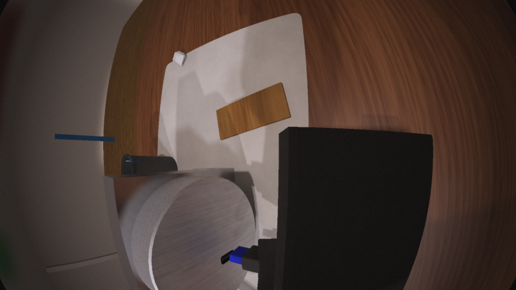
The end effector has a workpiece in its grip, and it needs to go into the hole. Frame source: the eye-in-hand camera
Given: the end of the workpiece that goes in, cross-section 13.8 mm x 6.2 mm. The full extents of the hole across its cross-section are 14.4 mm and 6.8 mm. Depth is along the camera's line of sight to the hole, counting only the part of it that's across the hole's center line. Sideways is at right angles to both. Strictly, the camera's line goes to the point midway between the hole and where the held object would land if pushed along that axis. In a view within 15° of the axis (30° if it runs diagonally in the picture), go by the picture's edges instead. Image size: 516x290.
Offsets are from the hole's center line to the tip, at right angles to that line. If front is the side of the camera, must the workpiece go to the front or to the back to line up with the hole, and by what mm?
To the back, 6.3 mm.
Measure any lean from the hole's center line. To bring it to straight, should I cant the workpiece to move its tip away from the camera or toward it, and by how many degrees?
Tip away from the camera, 9°
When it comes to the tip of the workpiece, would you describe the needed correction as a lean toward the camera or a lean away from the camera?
Away
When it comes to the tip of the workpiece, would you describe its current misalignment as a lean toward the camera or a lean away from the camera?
Toward
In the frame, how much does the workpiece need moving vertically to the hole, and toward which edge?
3.8 mm, toward the bottom edge
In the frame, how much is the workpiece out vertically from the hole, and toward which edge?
3.8 mm, toward the top edge
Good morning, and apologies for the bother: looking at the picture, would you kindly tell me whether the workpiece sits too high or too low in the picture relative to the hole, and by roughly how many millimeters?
Too high, by 3.8 mm
